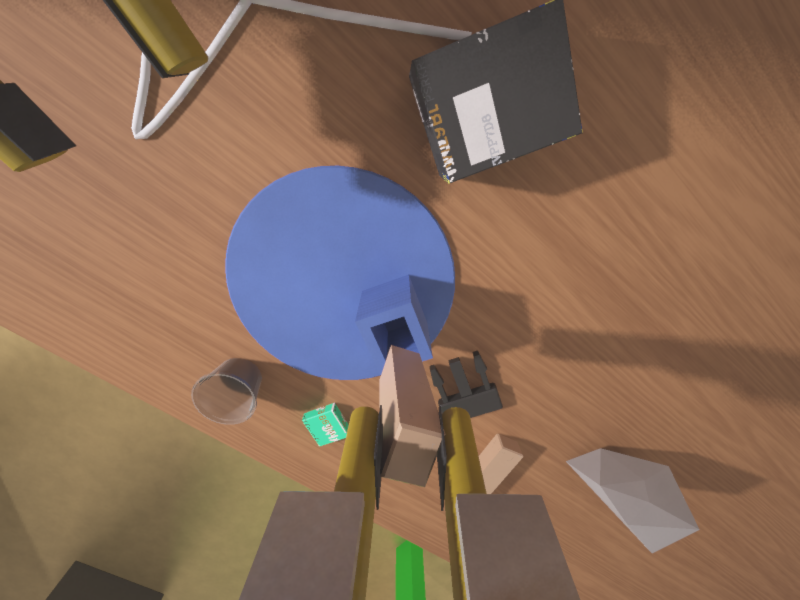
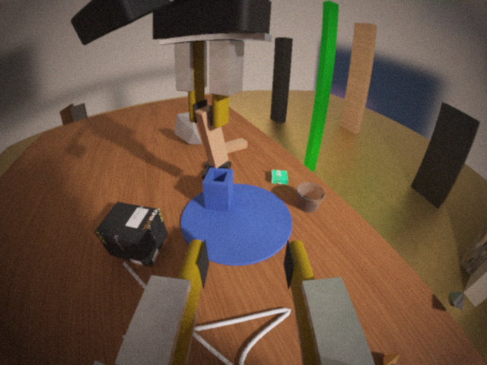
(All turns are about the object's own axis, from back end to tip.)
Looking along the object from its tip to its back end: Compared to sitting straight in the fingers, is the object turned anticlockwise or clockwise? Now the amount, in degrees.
anticlockwise, 18 degrees

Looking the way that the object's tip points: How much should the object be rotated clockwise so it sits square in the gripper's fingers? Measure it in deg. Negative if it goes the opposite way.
-18

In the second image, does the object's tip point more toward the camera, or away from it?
away
